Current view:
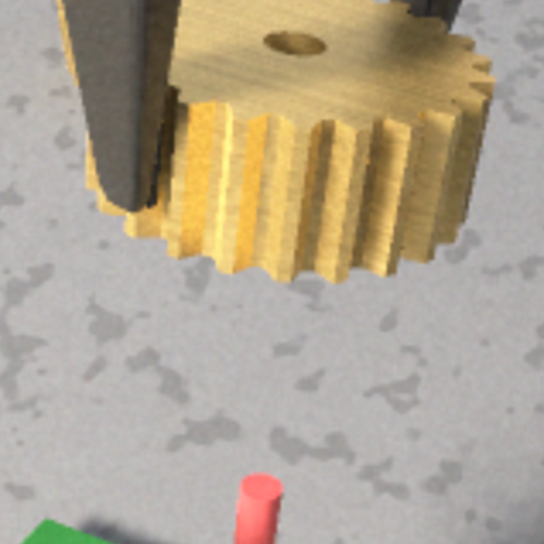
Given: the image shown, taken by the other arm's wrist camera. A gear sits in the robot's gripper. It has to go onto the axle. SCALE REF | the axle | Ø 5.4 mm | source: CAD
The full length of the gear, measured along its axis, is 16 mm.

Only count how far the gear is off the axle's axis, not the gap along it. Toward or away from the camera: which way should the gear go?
Toward the camera
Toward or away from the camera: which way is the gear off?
Away from the camera
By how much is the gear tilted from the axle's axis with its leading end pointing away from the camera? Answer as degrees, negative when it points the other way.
0.0
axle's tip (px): [261, 486]
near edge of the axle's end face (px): [260, 500]
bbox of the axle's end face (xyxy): [240, 473, 282, 500]
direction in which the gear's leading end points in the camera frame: [-0.12, 0.81, 0.58]
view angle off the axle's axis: 51.2°
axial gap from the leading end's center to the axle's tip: 40.9 mm
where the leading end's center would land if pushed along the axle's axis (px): [242, 475]
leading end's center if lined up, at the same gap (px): [300, 196]
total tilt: 0.0°
